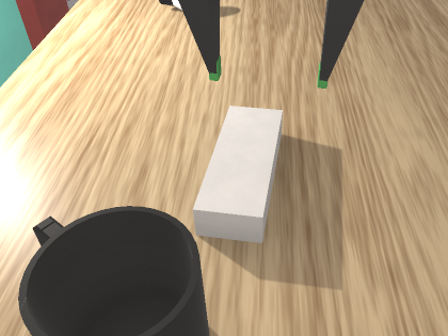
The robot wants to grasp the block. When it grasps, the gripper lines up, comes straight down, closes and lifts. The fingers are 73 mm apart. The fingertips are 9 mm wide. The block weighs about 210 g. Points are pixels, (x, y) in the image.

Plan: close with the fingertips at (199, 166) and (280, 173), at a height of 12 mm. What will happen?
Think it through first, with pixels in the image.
Way in: clear.
The fingers overlap it by 17 mm from their tips.
Width at the pads: 53 mm
Once gripped, the pads press on it head-on.
Weight: about 210 g
Center of mass: (244, 165), 3 mm horizontally from the middle of where it's gripped
The pads can hold that.
Answer: It's held firmly, and lifts cleanly.
